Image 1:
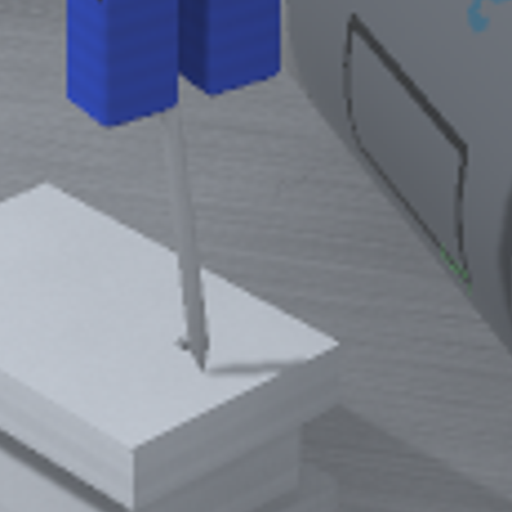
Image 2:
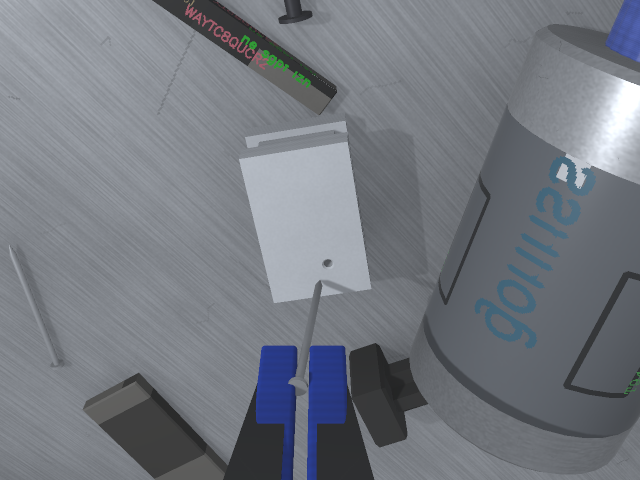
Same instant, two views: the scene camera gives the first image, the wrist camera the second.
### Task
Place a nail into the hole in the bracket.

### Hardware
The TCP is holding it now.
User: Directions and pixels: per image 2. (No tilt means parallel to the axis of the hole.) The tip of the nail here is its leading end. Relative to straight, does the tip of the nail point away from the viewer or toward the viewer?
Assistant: away

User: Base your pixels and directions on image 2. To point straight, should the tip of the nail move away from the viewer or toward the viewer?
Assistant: toward

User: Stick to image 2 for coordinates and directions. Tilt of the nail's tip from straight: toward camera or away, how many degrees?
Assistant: Away, 2°

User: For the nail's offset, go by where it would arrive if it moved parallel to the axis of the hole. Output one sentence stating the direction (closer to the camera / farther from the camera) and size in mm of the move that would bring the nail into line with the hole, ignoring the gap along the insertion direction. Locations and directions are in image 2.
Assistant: Move it 5.0 mm closer to the camera.

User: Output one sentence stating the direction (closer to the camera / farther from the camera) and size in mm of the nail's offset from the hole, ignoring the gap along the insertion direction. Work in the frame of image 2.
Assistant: The nail is 5.0 mm farther from the camera.

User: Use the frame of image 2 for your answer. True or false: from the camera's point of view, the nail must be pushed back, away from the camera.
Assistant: False

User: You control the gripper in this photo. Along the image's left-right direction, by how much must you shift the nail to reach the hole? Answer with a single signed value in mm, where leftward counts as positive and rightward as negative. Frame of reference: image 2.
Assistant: -2.4 mm

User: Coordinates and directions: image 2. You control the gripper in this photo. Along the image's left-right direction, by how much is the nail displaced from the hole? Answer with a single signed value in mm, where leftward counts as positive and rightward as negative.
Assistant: +2.4 mm

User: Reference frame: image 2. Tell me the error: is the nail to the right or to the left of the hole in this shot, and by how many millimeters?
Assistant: To the left, 2.4 millimeters

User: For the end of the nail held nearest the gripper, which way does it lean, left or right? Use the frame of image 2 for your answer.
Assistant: left

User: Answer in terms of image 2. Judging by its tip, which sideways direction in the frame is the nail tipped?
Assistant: Right
